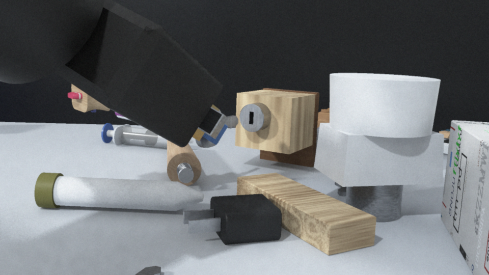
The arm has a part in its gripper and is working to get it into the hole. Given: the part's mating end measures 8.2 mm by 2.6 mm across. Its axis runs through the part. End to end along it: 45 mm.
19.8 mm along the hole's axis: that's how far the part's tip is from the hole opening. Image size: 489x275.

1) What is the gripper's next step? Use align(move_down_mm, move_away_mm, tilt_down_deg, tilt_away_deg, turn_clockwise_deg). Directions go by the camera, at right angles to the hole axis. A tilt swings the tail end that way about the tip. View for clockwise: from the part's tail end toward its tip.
align(0.1, 0.1, 0, 0, 0)
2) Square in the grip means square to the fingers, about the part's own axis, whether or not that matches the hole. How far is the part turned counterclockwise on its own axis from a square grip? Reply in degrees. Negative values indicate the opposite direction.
+20
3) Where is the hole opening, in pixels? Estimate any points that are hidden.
[251, 118]
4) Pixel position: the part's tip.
[236, 121]
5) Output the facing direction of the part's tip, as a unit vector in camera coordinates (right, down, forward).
[0.50, -0.14, 0.86]
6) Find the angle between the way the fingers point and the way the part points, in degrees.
26
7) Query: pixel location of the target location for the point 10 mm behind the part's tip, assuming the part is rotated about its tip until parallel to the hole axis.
[228, 122]
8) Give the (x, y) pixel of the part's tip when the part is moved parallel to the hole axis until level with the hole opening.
[251, 117]
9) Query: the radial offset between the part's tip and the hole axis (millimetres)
0.1
